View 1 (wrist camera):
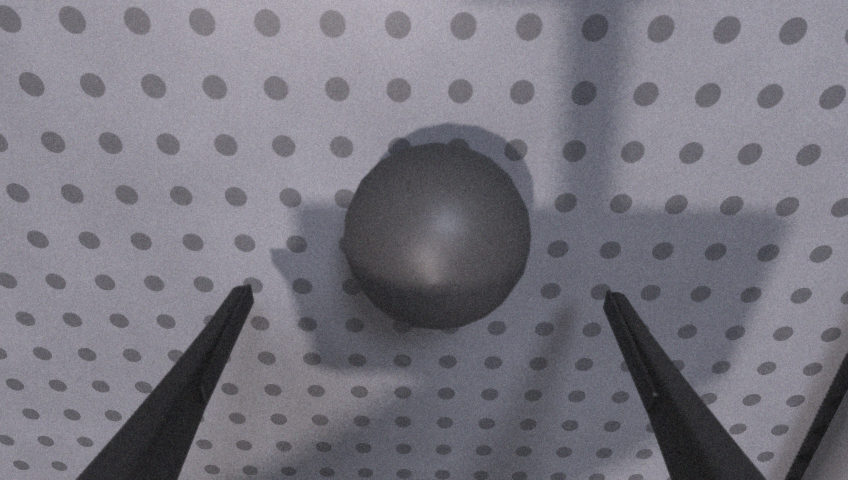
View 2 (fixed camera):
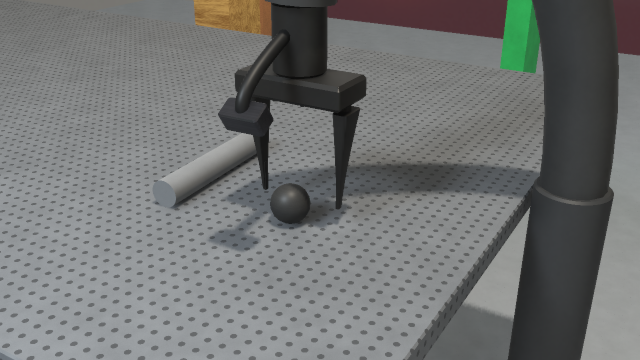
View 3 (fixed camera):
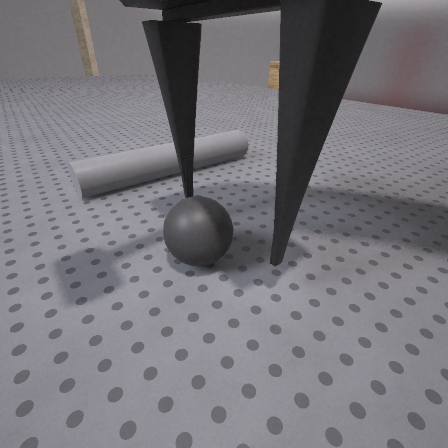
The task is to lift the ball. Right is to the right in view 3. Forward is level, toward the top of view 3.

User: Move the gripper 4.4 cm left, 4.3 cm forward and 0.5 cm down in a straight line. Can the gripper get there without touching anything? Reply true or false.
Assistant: false
